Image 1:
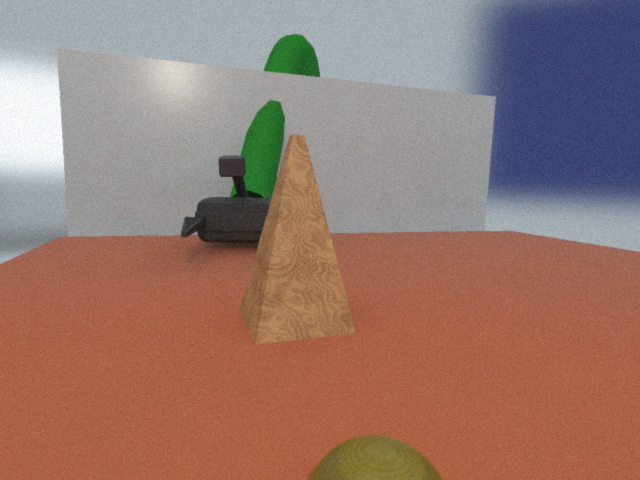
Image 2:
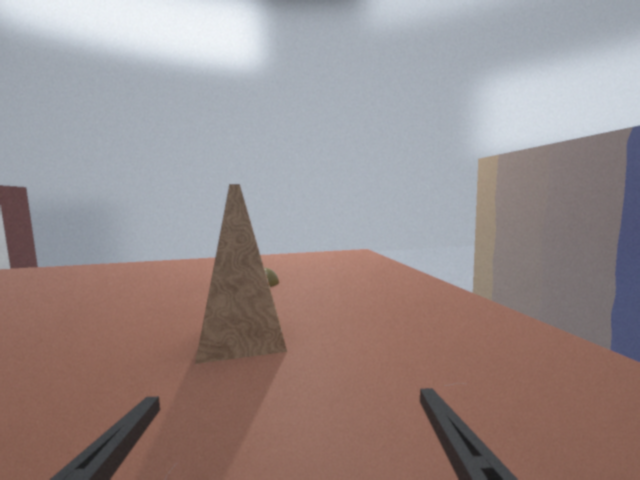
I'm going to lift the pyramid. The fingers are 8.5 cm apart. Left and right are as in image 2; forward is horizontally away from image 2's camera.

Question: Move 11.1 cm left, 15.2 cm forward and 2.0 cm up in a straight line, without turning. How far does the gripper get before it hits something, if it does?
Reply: About 13.6 cm
